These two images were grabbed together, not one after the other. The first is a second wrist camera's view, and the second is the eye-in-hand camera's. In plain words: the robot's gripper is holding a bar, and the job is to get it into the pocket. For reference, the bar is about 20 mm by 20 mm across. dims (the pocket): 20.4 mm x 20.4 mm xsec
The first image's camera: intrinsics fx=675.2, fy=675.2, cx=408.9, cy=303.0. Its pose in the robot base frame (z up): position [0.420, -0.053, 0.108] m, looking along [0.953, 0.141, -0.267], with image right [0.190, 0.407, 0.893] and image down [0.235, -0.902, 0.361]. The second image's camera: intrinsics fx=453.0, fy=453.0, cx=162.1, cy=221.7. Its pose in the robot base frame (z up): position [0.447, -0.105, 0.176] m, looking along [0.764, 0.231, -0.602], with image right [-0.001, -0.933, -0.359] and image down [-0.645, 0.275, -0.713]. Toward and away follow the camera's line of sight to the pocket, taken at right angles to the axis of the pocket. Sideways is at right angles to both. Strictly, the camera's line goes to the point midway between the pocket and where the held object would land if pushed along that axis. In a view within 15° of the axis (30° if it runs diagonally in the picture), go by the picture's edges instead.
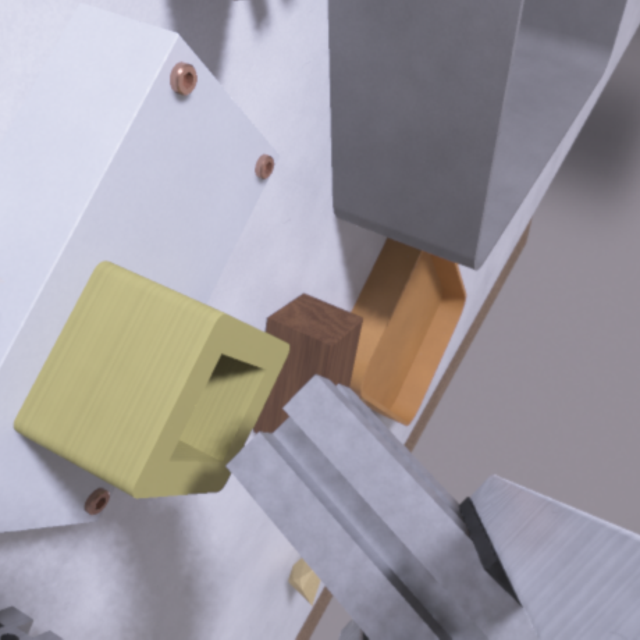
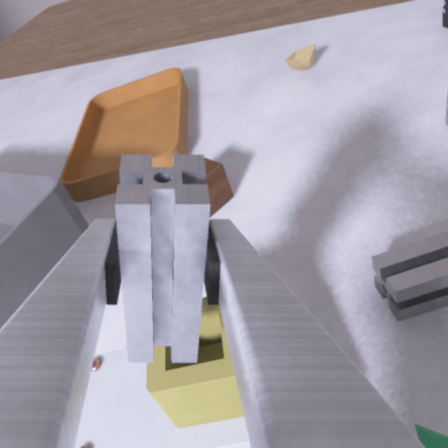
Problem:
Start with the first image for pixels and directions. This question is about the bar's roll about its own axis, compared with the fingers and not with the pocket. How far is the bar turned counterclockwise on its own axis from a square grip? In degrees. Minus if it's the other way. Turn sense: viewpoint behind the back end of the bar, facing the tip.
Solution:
0
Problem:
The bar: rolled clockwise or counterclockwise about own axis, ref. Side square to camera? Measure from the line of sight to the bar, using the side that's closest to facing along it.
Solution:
counterclockwise
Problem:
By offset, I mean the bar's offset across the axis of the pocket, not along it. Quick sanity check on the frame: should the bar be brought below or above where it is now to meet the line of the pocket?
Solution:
Below
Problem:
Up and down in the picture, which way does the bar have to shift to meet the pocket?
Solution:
Down
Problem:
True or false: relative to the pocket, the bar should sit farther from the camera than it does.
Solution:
True
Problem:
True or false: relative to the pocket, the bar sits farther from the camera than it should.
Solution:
False
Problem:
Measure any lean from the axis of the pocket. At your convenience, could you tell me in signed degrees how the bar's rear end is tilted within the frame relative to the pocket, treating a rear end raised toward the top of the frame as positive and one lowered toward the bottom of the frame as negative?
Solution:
-21°
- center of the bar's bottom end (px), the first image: [293, 423]
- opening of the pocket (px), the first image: [221, 411]
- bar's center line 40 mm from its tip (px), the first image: [459, 609]
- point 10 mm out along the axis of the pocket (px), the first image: [266, 433]
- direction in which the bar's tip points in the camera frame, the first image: [-0.69, -0.66, 0.29]
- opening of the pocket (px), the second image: [192, 338]
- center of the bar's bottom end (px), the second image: [162, 334]
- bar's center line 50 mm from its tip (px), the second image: [162, 206]
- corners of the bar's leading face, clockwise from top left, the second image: [131, 308], [193, 308], [196, 362], [128, 362]
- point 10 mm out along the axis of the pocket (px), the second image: [183, 321]
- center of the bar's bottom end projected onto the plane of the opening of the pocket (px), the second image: [181, 363]
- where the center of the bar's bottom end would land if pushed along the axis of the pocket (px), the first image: [211, 384]
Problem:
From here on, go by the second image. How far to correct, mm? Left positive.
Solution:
-7.6 mm
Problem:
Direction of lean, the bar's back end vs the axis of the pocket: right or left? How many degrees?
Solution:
right, 19 deg
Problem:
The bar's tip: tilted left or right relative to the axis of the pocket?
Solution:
left
